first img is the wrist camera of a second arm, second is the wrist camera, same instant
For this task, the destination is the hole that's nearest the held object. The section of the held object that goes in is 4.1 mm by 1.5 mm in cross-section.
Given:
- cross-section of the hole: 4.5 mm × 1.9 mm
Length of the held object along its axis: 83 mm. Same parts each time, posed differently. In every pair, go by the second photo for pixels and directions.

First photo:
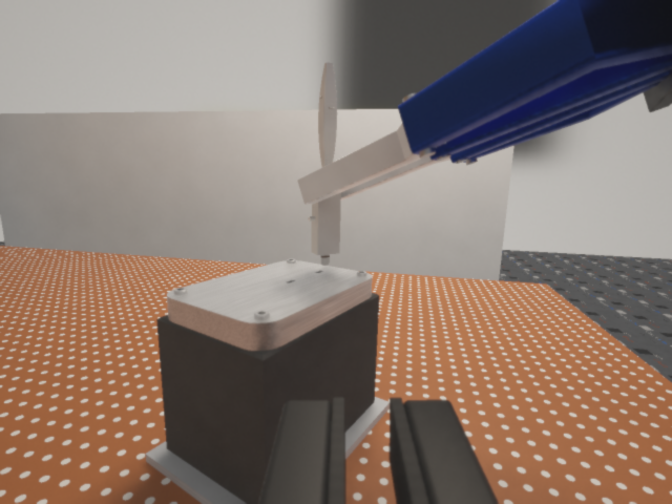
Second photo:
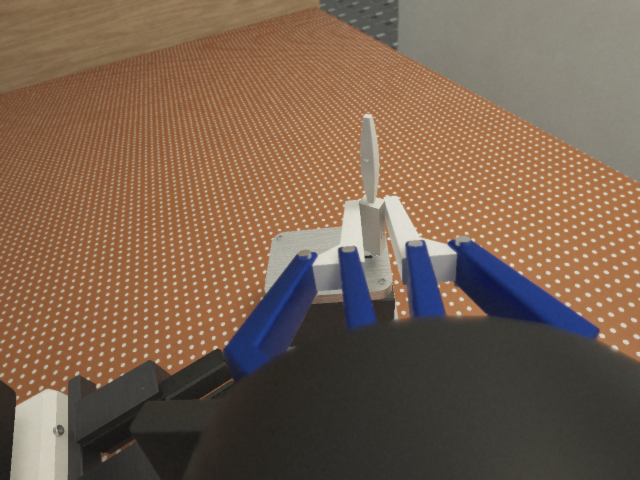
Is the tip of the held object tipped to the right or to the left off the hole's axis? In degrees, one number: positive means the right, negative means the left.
0

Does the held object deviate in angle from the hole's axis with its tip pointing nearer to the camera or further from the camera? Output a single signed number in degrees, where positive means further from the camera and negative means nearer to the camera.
0

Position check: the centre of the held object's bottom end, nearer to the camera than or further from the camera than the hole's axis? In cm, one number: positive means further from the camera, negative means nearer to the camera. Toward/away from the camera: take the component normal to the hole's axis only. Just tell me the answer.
-0.1
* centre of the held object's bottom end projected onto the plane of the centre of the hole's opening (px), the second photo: (374, 257)
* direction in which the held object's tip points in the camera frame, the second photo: [0.14, 0.65, 0.74]

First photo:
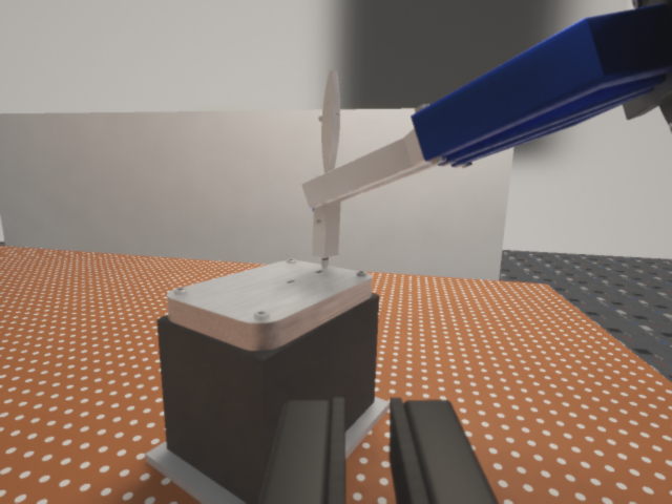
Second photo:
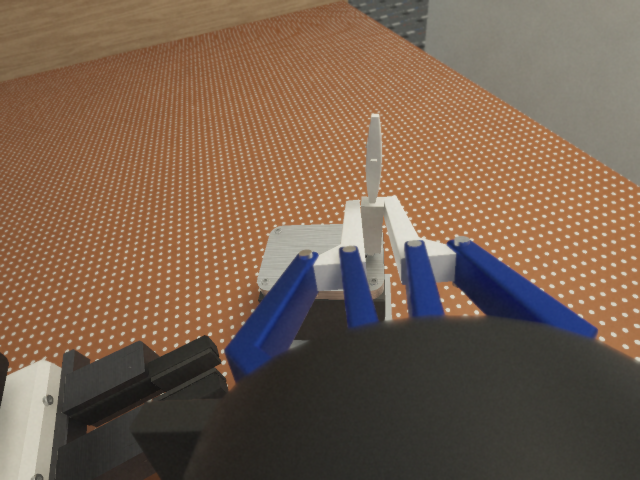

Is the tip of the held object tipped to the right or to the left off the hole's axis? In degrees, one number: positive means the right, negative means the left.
-3

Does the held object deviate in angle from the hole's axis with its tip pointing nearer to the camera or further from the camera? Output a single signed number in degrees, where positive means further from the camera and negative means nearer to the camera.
0

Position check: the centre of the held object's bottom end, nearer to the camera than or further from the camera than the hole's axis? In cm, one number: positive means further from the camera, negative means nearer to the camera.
0.0
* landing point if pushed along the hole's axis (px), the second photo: (370, 256)
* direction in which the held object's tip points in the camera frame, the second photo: [0.08, 0.66, 0.75]

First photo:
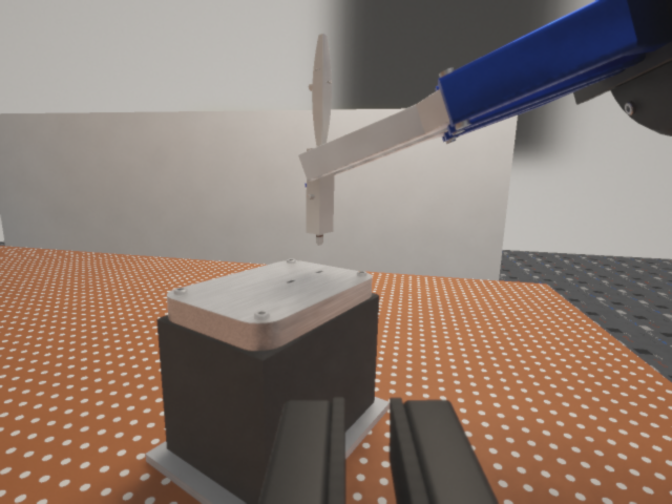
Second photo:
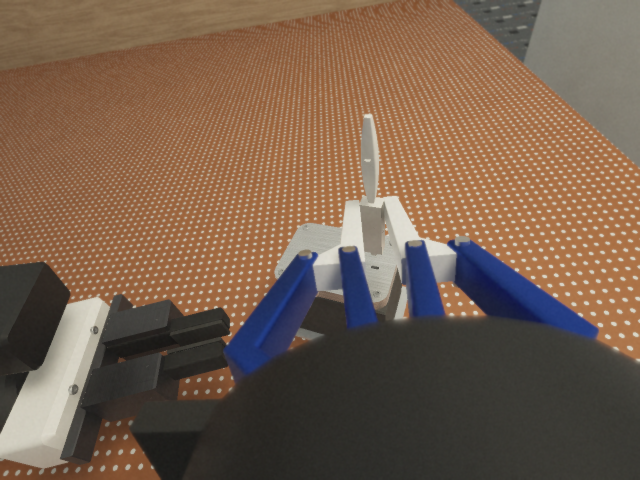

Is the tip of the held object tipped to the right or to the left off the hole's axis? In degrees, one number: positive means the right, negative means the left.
0

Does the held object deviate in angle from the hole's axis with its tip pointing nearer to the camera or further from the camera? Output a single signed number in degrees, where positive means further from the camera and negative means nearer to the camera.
0

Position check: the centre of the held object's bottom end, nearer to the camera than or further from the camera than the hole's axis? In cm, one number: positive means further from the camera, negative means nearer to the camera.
0.0
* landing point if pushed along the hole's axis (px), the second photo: (374, 267)
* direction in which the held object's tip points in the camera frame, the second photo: [0.14, 0.65, 0.74]

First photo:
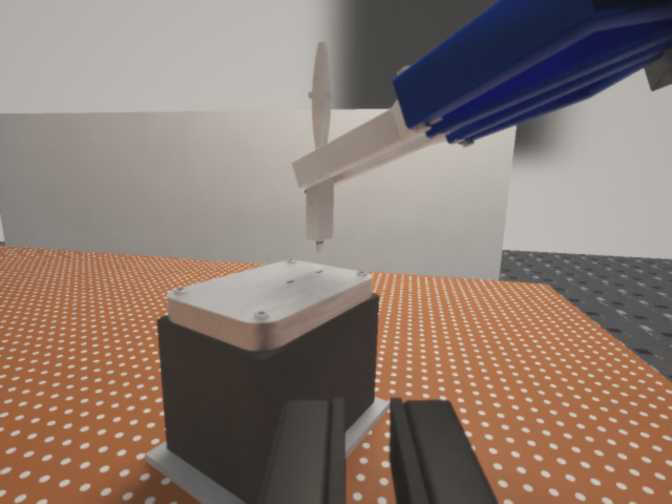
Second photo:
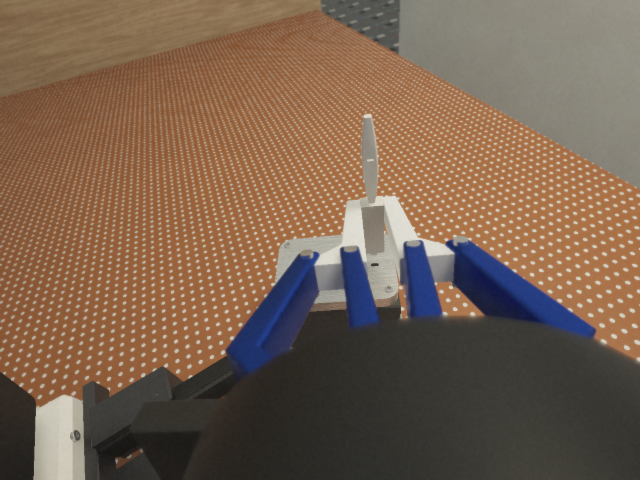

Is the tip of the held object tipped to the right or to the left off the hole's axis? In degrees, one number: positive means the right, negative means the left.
0

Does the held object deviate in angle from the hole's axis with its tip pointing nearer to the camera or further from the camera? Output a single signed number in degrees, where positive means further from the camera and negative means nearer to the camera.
0

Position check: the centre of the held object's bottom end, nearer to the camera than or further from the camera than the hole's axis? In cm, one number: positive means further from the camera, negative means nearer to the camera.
0.0
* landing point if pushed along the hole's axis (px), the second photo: (374, 264)
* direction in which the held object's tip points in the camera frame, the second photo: [0.14, 0.65, 0.74]

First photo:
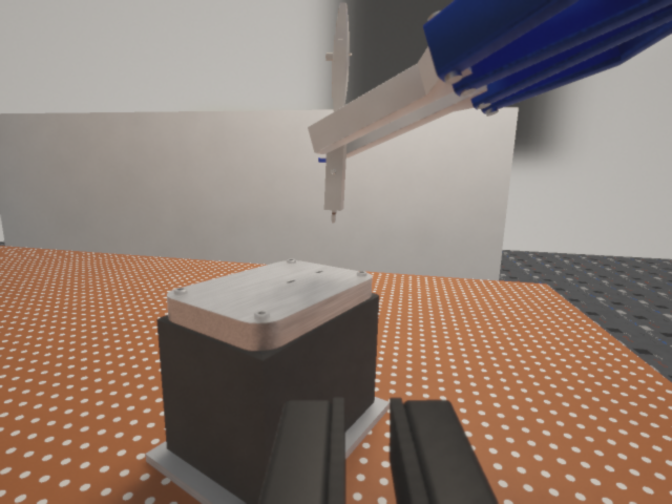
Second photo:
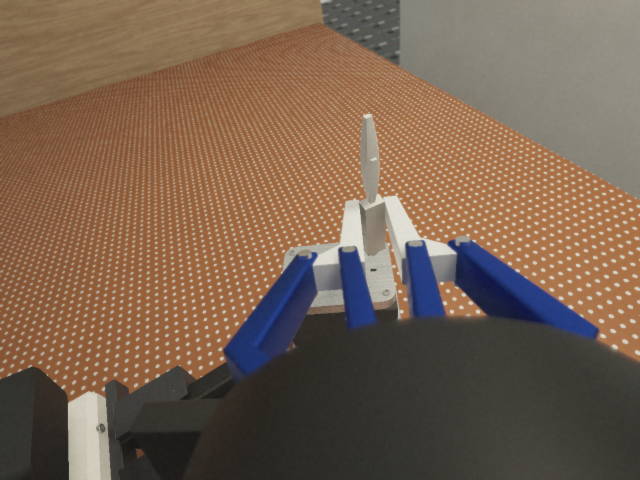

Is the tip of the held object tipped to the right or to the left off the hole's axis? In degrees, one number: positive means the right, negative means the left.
-1

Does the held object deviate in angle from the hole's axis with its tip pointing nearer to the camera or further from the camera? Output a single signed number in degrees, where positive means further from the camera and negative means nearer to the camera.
1

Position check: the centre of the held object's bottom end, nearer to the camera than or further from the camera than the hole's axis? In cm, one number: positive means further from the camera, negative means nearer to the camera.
-0.6
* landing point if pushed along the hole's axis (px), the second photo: (376, 277)
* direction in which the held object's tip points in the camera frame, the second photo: [0.14, 0.65, 0.74]

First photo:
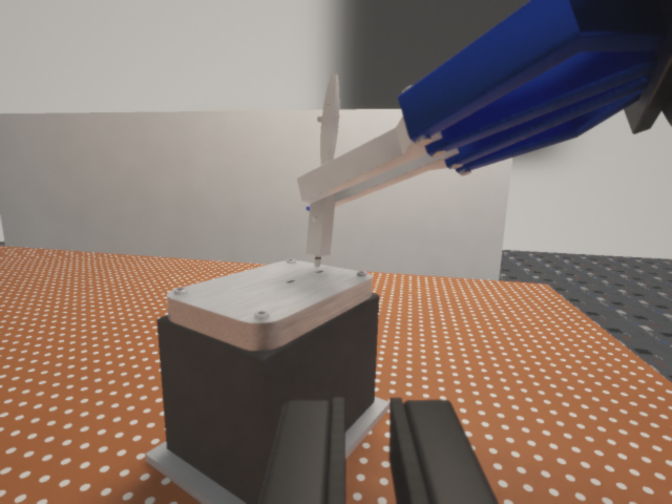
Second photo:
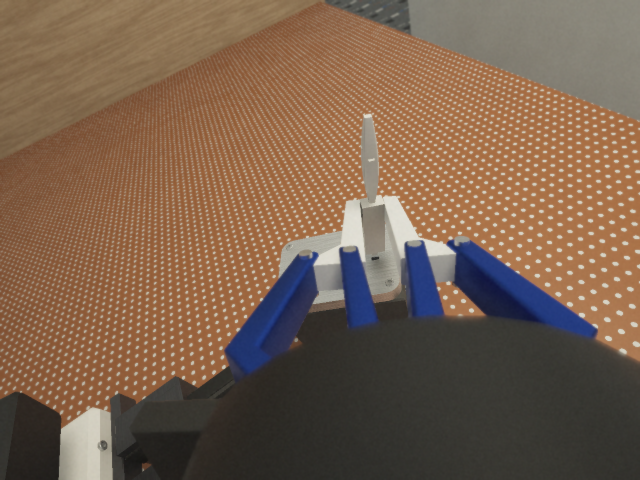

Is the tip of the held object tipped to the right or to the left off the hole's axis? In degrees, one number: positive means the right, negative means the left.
-9

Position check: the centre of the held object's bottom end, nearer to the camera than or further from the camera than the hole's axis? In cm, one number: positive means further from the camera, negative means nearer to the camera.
0.1
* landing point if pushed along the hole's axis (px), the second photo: (374, 256)
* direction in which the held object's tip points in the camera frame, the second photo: [0.14, 0.65, 0.74]
